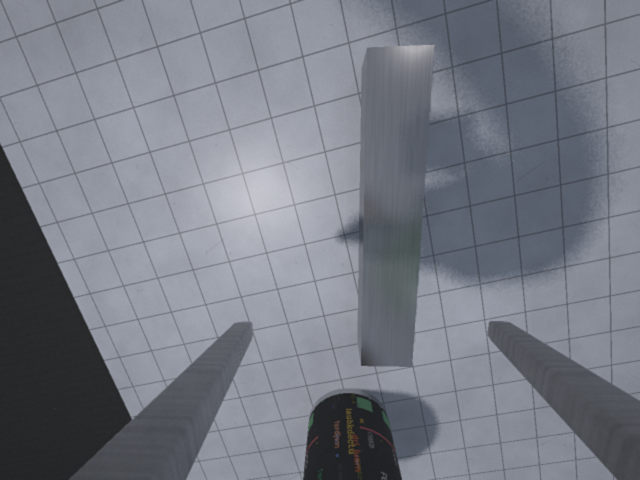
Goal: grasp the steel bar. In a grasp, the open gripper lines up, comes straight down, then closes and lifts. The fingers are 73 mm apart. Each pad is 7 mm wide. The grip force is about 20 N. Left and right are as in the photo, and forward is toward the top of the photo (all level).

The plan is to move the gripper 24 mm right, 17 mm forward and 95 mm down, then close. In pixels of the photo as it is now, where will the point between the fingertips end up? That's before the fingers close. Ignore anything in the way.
(388, 224)

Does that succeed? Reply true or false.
true
